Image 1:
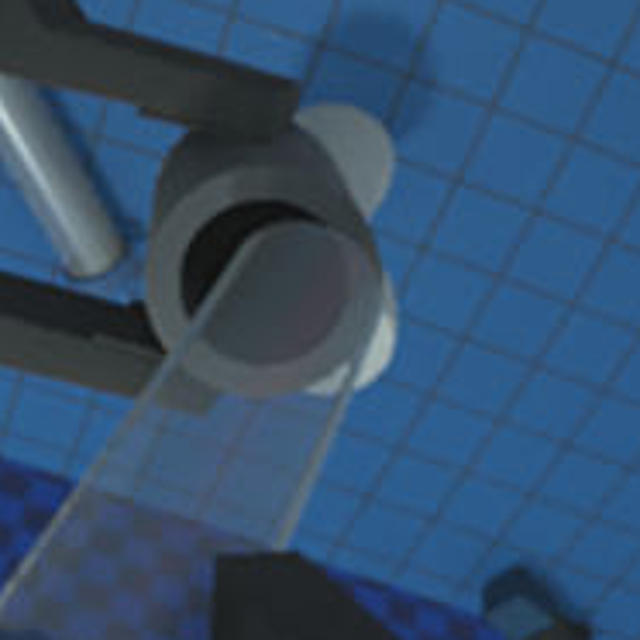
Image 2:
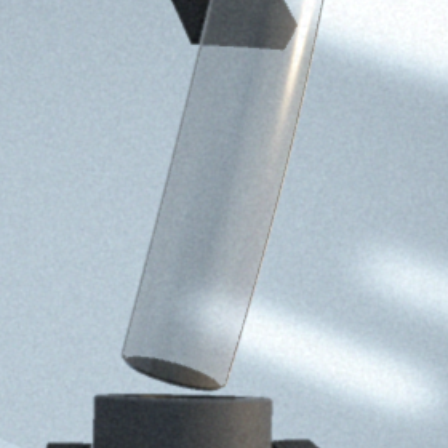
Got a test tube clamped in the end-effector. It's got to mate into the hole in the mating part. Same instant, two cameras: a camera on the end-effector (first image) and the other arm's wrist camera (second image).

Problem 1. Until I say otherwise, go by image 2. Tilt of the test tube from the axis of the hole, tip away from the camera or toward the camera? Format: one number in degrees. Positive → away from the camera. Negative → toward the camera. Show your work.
If it were straight, the test tube would be seen about 90° from end-on
It's seen about 77° from end-on
Its tail end leans 90 - 77 = 13° toward the camera, so its tip points away from the camera
Answer: 13
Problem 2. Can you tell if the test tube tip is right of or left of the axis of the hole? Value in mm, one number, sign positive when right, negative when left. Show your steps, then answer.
Tip at [172, 372], hole at [183, 396]
Gap along the axis ≈ 4.3 mm
Pushed straight in, it lands at [172, 395]
Its miss has a component of 10.9 px left
Scale that way ≈ 5.36 px/mm
Offset = 10.9 / 5.36 = 2.0 mm
Answer: -2.0
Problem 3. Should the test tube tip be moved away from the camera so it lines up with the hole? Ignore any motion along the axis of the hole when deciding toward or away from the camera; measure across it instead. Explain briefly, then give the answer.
Image 2: tip at [172, 372], hole at [183, 396]
Image 1: tip at [306, 293], hole at [264, 283]
Let g be the gap along the axis, d the offset away from image 2's camera, and s the offset to the right in image 2
s ≈ -2.0 mm
In image 2 it looks 4.5 mm out along the axis: 1.0 g + 0.03 d = 4.5
In image 1 it looks 5.3 mm across the axis (right is positive): 0.85 d - 0.53 s = 5.3
Solving: g = 4.4 mm, d = 5.0 mm
Answer: no
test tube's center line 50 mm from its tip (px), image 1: [191, 505]
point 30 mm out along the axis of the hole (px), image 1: [277, 360]
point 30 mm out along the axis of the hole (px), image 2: [184, 234]
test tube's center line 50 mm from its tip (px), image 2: [241, 116]
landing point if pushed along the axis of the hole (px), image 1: [303, 283]
